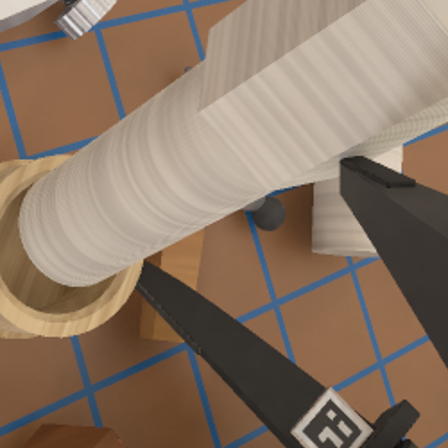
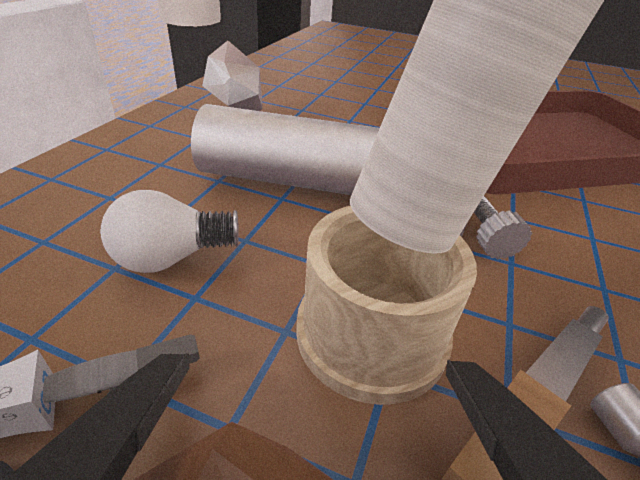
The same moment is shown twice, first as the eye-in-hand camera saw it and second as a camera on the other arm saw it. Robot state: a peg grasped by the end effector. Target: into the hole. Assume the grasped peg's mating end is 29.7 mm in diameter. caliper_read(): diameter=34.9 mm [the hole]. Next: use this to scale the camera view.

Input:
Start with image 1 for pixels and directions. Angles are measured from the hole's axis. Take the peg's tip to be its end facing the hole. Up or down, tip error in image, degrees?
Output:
Down 14°
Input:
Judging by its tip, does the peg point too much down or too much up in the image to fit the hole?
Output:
down
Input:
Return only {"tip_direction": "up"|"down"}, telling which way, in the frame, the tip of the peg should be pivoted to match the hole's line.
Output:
{"tip_direction": "up"}
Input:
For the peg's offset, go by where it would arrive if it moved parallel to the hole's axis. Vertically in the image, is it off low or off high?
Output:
High
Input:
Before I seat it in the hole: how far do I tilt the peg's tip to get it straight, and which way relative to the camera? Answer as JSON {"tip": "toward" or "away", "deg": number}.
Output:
{"tip": "away", "deg": 9}
